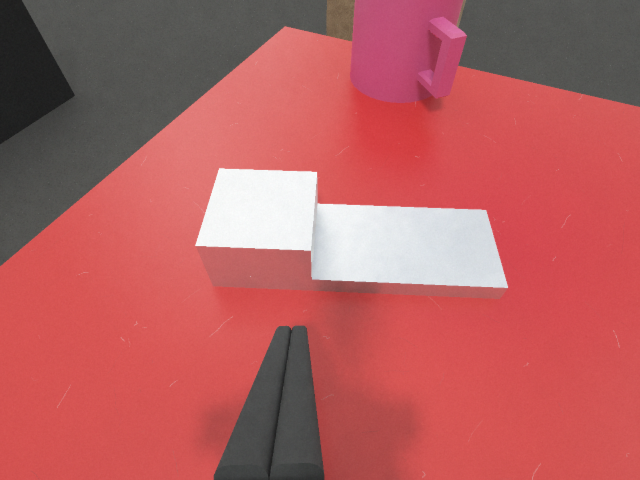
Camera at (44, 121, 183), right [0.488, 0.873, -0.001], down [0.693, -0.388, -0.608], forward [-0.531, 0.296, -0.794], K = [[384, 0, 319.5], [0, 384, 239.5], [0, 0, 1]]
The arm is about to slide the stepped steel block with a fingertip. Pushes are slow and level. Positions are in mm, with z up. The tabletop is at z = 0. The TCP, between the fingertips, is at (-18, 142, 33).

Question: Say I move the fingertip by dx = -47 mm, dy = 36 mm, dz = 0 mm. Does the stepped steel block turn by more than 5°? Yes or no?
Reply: No

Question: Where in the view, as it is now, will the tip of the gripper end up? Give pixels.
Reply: (314, 228)

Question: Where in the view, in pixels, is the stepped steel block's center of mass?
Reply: (316, 236)

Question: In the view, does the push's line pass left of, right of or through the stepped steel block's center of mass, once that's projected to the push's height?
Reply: Through it

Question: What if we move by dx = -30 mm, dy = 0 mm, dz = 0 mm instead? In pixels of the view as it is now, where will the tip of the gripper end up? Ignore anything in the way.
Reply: (261, 284)

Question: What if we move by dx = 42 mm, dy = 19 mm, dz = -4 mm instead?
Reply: (386, 412)

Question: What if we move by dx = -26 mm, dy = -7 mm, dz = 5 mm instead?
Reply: (251, 292)

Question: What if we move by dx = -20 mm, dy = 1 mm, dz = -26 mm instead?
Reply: (280, 326)
